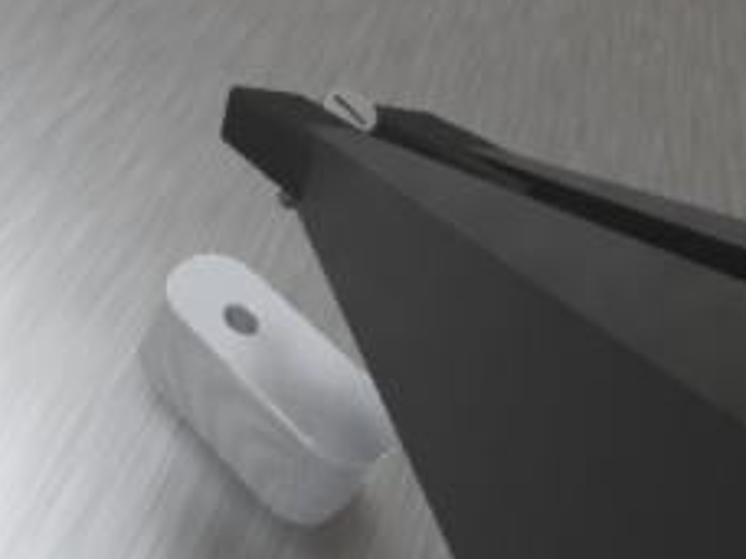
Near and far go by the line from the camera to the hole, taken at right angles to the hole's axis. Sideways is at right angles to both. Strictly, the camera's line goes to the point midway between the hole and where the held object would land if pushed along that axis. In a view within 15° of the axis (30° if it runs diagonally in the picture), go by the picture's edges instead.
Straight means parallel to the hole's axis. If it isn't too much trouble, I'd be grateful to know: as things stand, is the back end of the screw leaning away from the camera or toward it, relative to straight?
Toward
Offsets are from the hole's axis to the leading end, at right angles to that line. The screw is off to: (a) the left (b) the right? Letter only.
a
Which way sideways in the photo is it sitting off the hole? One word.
left
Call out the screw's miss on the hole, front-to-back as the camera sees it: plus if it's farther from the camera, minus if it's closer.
+5.5 mm
